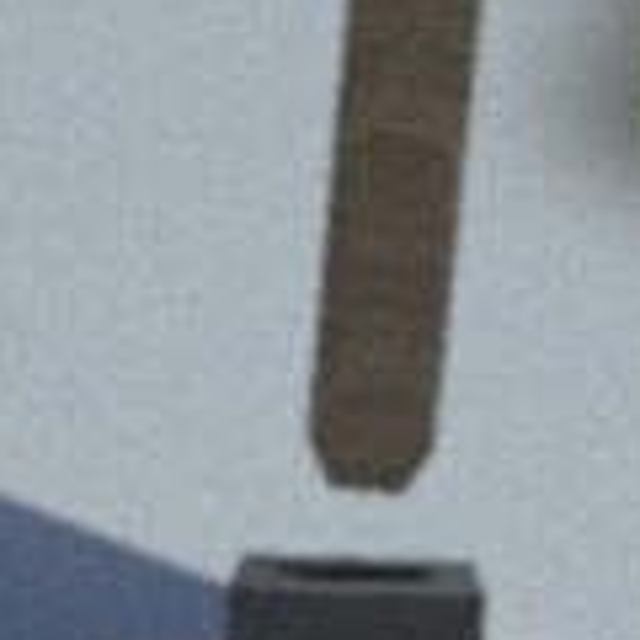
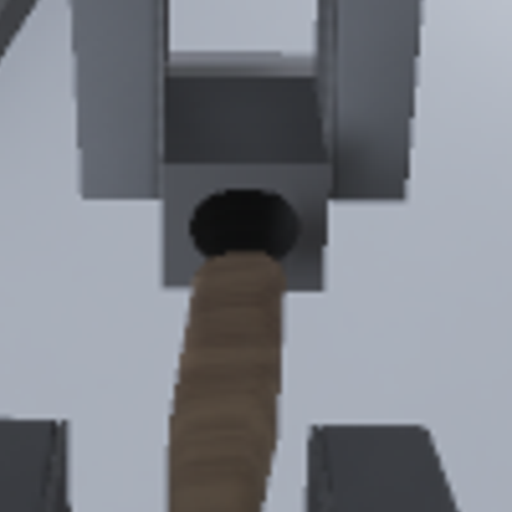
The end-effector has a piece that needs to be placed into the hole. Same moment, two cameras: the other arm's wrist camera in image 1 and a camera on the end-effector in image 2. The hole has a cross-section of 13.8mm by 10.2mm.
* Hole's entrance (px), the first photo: x=357, y=572
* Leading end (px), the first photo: x=366, y=489
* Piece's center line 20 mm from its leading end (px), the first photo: x=389, y=251
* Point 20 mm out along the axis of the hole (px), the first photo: x=365, y=332
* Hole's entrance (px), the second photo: x=244, y=228
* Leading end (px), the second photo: x=241, y=270
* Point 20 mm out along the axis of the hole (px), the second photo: x=248, y=294
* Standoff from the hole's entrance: 6.7 mm
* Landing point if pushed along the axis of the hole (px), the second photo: x=240, y=248
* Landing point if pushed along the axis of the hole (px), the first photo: x=363, y=567
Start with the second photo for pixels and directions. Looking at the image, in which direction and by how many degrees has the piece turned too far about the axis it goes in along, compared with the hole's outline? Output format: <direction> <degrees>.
counterclockwise 9
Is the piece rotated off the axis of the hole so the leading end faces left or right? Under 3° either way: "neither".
Right
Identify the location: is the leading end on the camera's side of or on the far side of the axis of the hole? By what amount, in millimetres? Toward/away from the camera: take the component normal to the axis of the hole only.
2.8 mm to the far side
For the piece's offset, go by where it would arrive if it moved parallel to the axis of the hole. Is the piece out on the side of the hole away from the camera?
Yes
